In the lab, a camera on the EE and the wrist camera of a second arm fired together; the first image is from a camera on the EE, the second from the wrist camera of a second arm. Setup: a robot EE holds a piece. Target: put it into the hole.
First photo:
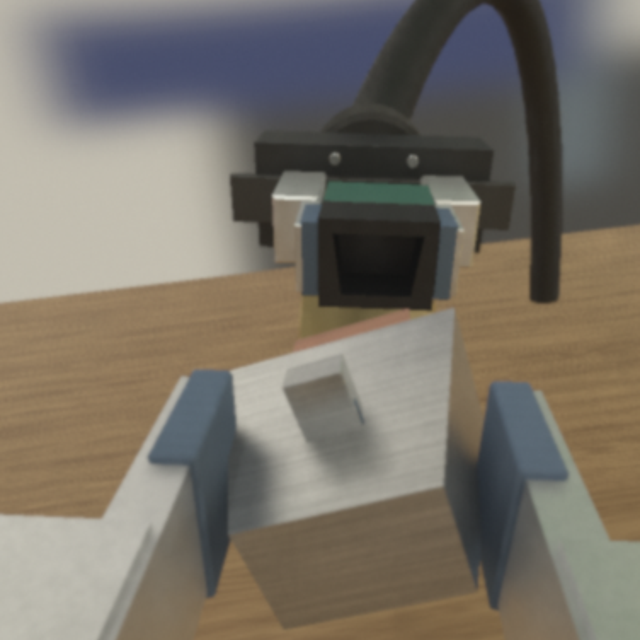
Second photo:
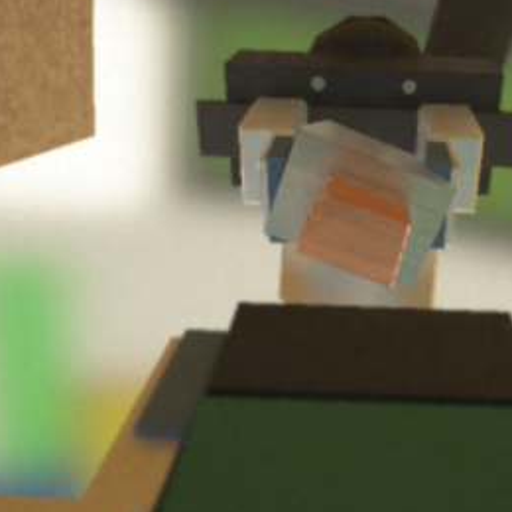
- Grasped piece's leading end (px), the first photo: (363, 356)
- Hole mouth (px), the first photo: (377, 266)
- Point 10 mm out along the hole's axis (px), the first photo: (377, 277)
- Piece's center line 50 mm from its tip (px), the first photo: (358, 512)
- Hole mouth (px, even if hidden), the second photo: (370, 393)
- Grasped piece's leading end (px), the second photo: (357, 241)
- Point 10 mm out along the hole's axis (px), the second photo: (370, 359)
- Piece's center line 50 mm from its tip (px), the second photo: (360, 178)
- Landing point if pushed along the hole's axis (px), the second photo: (348, 410)
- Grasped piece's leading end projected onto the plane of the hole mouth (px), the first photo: (367, 255)
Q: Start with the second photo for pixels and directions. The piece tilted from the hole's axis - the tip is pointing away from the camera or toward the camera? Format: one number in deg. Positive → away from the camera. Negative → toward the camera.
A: 0
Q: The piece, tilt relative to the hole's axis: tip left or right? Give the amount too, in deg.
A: 0°
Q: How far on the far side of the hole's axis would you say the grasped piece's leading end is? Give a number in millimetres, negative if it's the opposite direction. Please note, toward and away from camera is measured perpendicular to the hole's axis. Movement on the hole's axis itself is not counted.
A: +3
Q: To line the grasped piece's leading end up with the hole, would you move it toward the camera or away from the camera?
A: Toward
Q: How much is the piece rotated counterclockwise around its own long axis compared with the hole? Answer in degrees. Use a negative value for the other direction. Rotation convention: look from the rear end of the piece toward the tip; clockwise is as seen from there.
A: +20
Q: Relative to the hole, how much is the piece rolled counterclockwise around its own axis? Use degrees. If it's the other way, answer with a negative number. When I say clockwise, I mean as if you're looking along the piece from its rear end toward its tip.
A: +20
